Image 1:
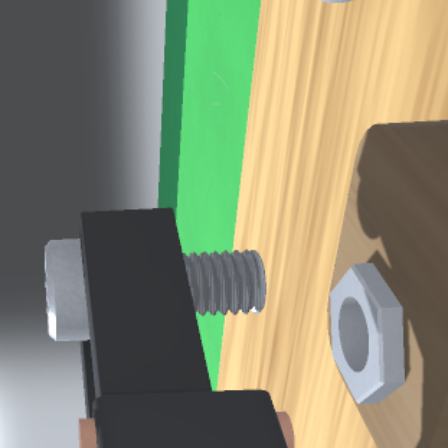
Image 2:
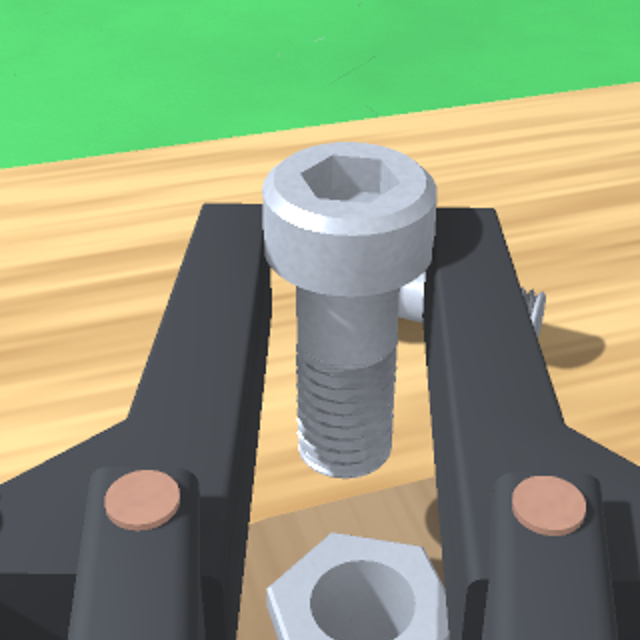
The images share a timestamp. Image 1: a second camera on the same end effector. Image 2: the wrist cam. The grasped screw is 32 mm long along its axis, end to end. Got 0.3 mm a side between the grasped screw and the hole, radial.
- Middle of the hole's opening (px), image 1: (353, 334)
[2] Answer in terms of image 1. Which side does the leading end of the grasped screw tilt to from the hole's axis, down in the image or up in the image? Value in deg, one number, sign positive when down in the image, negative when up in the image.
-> 0
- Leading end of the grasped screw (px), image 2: (344, 446)
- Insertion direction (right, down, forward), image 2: [-0.02, 0.85, 0.53]
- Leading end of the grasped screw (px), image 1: (257, 281)
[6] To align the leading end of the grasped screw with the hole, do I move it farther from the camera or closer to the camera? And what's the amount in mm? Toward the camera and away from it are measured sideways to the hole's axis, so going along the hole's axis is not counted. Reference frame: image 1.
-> 7.5 mm closer
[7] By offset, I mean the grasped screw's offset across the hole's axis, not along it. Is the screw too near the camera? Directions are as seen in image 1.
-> No
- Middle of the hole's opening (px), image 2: (362, 602)
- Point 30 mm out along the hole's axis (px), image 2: (370, 368)
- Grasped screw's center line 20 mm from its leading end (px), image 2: (348, 288)
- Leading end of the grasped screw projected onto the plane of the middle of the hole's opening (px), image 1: (328, 278)
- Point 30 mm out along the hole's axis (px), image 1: (138, 342)
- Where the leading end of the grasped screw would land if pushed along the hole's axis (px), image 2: (343, 518)
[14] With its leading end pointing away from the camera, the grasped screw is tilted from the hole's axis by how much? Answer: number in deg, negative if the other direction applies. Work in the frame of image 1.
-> 0
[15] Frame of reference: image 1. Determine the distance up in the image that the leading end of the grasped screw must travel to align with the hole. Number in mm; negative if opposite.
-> -8.2
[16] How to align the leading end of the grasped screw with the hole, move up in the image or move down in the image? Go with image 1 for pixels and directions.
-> Down
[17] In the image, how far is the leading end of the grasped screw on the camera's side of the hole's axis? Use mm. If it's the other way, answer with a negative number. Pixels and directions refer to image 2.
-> -10.9
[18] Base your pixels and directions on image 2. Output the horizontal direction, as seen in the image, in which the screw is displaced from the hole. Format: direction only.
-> left
